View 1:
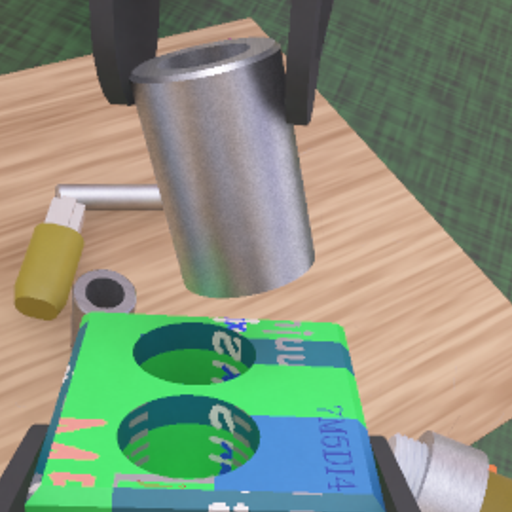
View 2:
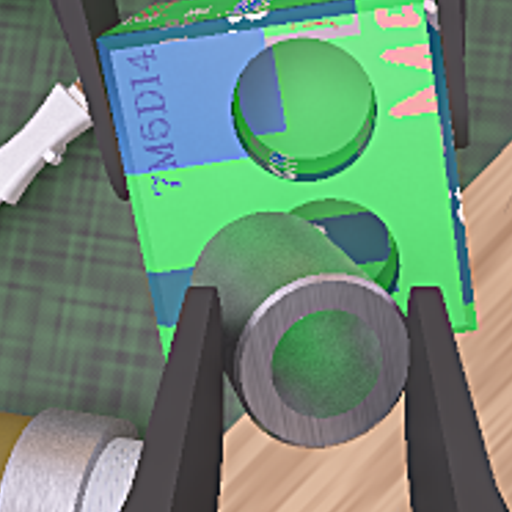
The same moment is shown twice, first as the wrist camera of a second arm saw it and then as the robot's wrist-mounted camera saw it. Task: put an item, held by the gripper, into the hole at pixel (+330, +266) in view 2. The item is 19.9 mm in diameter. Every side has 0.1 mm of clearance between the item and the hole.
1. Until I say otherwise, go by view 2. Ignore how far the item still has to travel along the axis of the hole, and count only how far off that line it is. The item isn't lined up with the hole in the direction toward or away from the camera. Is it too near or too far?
Too near
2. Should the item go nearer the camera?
No
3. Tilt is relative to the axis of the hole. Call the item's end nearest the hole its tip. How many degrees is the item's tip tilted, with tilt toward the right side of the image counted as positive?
-15°
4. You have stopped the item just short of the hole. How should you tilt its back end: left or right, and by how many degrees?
Left, 15°
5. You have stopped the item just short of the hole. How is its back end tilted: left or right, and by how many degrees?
Right, 15°
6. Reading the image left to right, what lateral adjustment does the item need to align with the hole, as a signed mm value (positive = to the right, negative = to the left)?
+8.4 mm
